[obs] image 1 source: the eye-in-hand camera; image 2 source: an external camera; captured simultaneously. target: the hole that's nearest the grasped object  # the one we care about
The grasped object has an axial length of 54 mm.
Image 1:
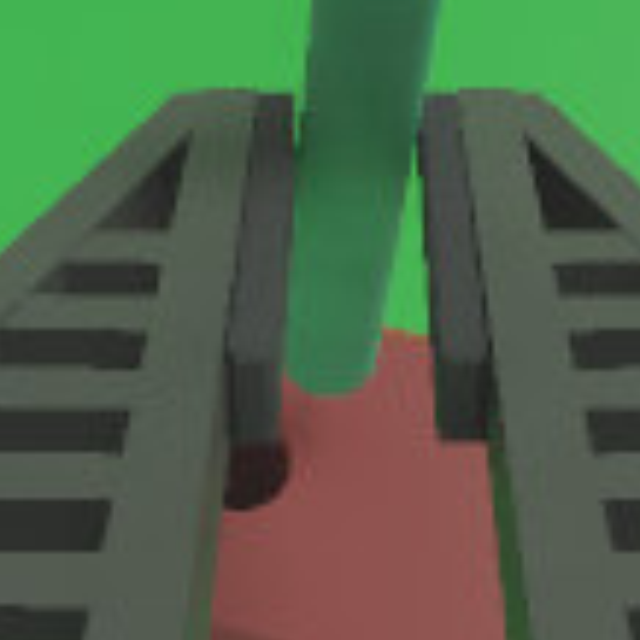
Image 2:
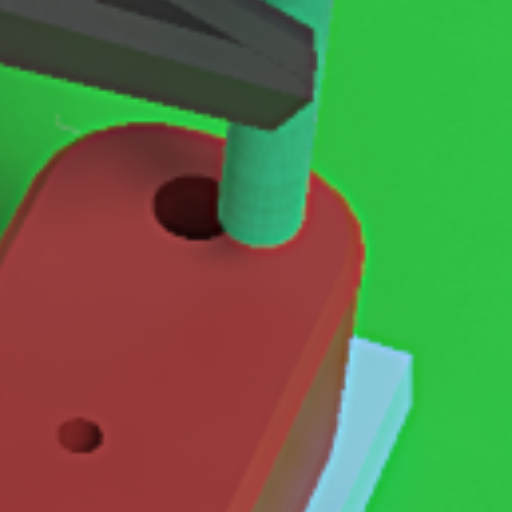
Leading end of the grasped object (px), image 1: (328, 353)
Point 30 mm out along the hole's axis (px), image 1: (197, 262)

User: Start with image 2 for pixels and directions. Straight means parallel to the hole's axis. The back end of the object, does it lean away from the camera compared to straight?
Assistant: No
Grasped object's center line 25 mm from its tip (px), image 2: (284, 27)
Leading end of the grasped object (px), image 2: (260, 211)
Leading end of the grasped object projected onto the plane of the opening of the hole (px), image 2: (252, 274)
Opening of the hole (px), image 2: (195, 207)
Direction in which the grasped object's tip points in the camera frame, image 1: [-0.07, 0.57, 0.82]
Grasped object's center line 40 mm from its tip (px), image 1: (373, 15)

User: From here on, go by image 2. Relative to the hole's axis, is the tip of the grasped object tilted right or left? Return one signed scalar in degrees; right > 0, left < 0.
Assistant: 0
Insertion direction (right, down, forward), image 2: [-0.08, 0.64, 0.76]

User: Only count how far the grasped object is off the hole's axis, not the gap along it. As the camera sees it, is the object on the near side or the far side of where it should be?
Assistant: the near side

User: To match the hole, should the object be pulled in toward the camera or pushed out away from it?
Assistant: Pushed out

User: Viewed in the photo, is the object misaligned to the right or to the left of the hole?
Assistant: Right

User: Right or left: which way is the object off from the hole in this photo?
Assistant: It's off to the right.
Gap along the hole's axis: 7.9 mm
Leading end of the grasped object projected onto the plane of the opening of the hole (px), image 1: (333, 402)
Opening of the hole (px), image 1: (242, 465)
